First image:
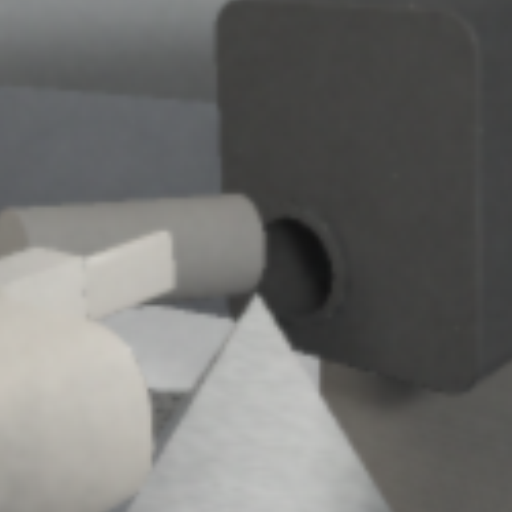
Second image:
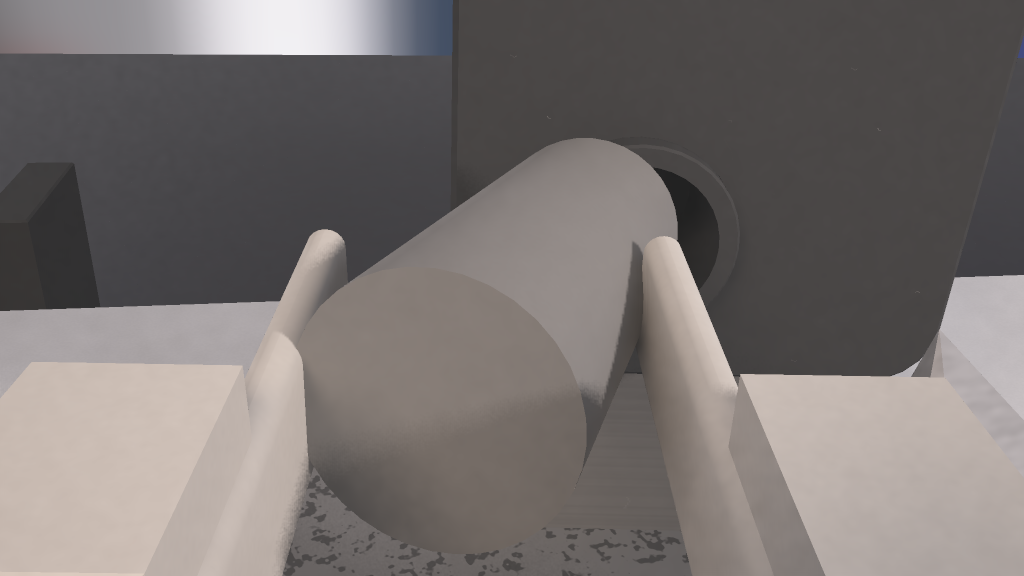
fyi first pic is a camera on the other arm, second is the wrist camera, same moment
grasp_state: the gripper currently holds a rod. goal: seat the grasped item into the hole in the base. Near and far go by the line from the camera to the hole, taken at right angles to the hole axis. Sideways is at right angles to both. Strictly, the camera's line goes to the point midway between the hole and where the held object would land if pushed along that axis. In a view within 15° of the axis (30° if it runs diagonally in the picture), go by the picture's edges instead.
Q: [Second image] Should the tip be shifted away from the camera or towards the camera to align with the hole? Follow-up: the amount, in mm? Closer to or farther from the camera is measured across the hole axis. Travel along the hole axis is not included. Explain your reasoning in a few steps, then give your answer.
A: The second image: tip at [586, 228], hole at [634, 246]
The first image: tip at [238, 244], hole at [292, 266]
Let g be the gap along the axis, d the offset away from the second image's camera, and s the offset to the right in the second image
s ≈ -6.2 mm
In the second image it looks -4.5 mm out along the axis: 0.43 g + 0.9 d + 0.04 s = -4.5
In the first image it looks 10.8 mm out along the axis: 0.68 g + 0.12 d - 0.72 s = 10.8
Solving: g = 11.1 mm, d = -10.0 mm
So: Away, 10.0 mm
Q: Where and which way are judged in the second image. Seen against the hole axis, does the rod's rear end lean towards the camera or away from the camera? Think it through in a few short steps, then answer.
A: Tip at [586, 228]
50 mm back along its center line: [474, 365]
If it were straight, that would be at [629, 441]
The difference has a component of 94.9 px towards the camera
At about 9.08 px/mm, that's 94.9 / 9.08 = 10.5 mm
Its rear end leans asin(10.5 / 50) = 12° that way, so its tip points away from the camera
So: Towards
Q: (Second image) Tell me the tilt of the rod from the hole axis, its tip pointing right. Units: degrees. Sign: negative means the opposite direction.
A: 14
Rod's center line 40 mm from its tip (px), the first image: [95, 257]
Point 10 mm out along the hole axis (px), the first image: [268, 277]
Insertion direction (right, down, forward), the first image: [0.59, -0.16, 0.79]
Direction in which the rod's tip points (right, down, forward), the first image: [0.80, 0.00, 0.60]
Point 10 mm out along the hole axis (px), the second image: [642, 275]
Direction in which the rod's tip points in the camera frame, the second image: [0.28, -0.31, 0.91]
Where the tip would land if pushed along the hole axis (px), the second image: [580, 199]
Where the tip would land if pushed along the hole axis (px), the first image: [265, 233]
